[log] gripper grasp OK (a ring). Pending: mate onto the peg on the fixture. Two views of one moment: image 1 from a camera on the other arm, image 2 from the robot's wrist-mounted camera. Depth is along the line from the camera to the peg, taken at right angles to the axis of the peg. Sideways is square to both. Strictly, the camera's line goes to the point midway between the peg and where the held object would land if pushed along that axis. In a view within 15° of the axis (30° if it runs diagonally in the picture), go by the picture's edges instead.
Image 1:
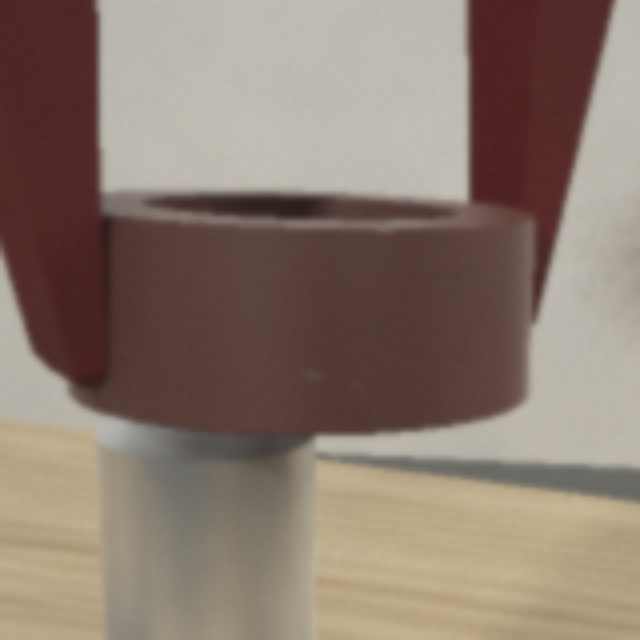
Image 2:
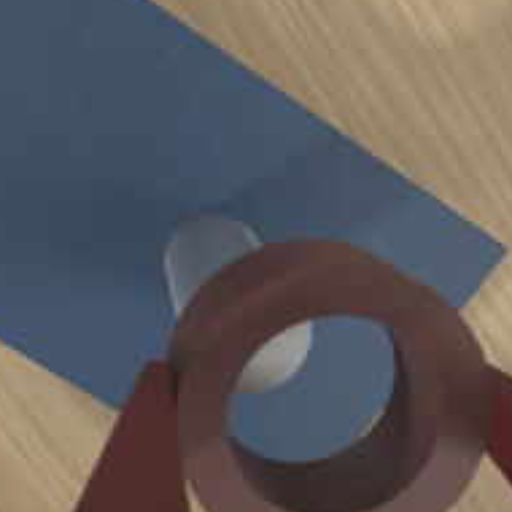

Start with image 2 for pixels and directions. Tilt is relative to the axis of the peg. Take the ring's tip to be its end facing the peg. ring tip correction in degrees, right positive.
2
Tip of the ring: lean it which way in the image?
Right
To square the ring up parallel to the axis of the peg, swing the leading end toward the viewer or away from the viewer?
Toward
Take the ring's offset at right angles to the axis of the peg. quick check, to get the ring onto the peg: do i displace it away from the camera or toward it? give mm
toward the camera, 9 mm
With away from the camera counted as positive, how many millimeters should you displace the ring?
-9 mm
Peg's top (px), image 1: (207, 432)
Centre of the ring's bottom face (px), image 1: (306, 389)
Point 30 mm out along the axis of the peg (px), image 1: (201, 159)
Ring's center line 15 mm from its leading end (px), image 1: (305, 254)
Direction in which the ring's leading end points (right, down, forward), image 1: [-0.05, 0.97, 0.24]
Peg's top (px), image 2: (247, 335)
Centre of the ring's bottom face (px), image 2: (302, 375)
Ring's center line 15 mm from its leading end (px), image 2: (325, 407)
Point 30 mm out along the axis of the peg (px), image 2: (281, 405)
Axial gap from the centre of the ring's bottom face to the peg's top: 5 mm
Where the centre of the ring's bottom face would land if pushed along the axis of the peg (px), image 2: (295, 363)
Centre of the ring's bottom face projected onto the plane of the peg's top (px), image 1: (306, 434)
